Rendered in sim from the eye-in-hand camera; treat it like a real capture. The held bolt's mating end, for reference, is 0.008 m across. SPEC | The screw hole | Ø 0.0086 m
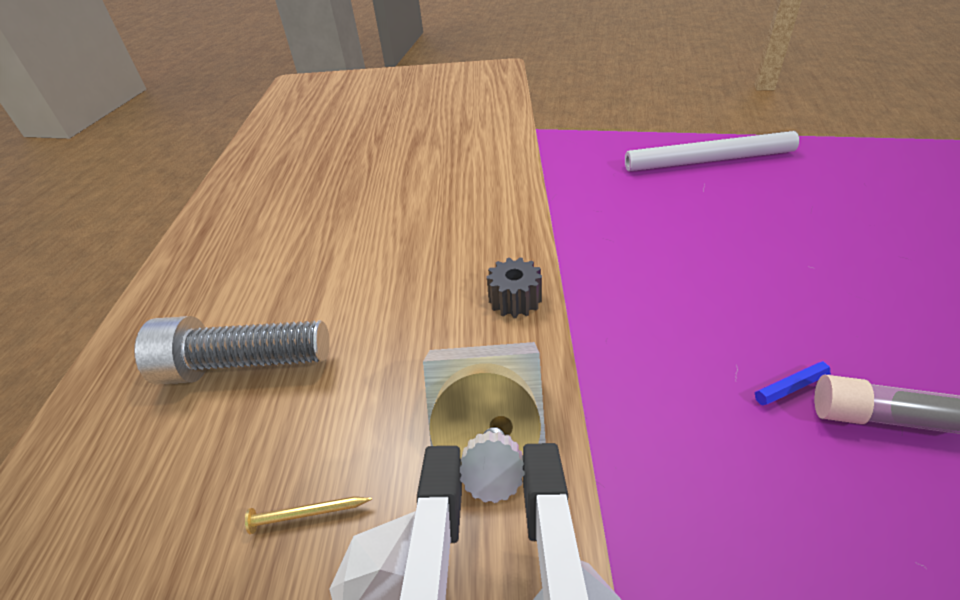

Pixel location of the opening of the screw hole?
[501, 427]

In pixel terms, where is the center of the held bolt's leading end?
[493, 438]

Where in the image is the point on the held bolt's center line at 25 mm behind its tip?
[491, 467]

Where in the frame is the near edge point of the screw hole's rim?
[500, 415]

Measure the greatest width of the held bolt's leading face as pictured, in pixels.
22 px

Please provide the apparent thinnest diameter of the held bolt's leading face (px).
21 px

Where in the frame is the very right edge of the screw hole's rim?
[512, 426]

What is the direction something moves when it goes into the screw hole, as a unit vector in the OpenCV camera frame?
[0.00, -0.10, 0.99]

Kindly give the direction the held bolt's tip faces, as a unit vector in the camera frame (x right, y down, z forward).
[0.03, -0.10, 0.99]

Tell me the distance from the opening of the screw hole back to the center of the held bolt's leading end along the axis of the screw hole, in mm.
11 mm

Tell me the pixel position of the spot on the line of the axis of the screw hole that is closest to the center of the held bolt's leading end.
[501, 437]

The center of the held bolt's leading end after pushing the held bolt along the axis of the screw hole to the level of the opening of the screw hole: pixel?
[493, 427]

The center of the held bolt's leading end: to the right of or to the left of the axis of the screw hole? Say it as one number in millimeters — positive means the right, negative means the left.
-3

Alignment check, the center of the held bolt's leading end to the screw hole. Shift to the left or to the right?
right
